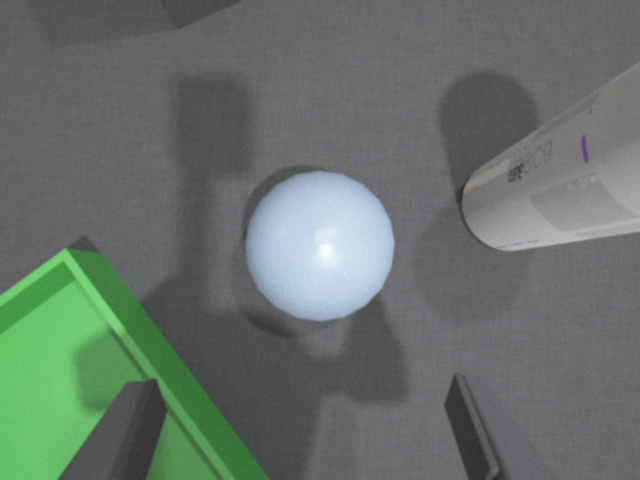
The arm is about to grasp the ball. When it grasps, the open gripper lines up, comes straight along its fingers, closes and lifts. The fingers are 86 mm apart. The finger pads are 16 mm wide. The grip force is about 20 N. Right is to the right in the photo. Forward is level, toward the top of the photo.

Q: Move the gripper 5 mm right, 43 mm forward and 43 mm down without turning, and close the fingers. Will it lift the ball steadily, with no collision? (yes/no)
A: no

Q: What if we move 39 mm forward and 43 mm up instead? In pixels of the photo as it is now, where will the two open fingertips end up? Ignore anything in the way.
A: [92, 250] and [514, 247]

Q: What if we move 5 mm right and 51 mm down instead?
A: [218, 360] and [417, 356]
